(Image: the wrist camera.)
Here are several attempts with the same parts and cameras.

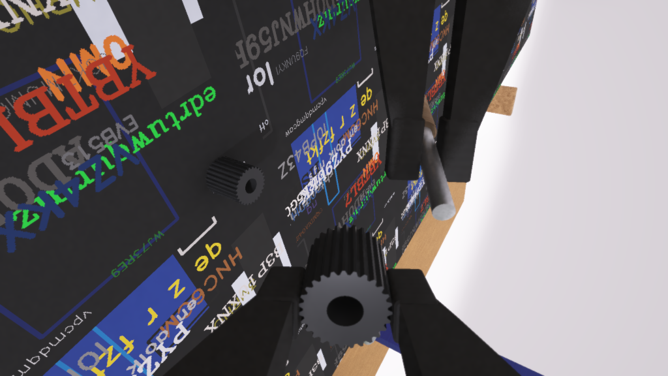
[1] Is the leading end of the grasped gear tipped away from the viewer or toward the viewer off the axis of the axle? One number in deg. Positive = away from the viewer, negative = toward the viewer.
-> 20

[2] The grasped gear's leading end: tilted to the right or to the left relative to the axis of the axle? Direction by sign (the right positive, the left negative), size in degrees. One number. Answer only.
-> -3

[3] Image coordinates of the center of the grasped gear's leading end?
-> [346, 258]

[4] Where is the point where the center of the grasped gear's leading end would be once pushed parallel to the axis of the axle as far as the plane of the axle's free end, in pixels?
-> [346, 247]

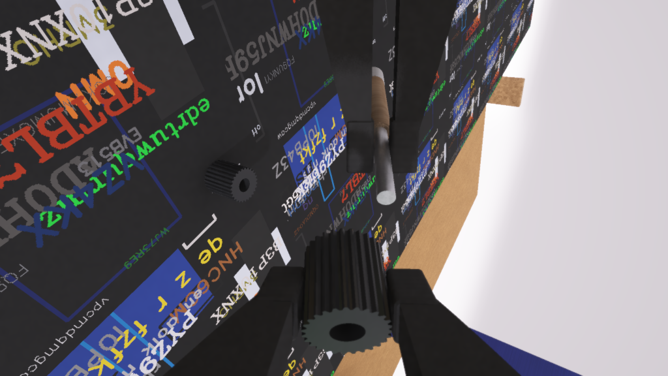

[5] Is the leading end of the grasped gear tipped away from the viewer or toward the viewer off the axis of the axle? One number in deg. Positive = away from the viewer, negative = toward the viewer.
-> 0

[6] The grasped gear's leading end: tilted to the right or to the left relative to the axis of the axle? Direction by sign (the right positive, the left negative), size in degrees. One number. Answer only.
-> -3

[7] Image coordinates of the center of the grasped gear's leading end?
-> [343, 254]

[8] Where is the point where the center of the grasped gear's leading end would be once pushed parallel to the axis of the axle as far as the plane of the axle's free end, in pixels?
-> [344, 199]

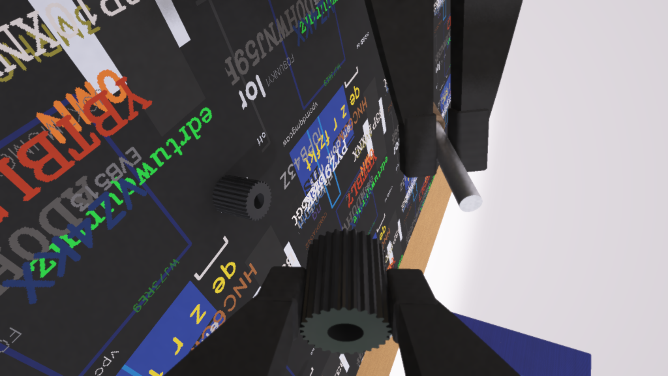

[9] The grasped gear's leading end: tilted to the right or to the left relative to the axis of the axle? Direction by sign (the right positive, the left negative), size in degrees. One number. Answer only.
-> 6

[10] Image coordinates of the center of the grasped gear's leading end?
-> [346, 254]

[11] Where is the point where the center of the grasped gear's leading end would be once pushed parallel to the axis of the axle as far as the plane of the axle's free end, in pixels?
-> [345, 245]
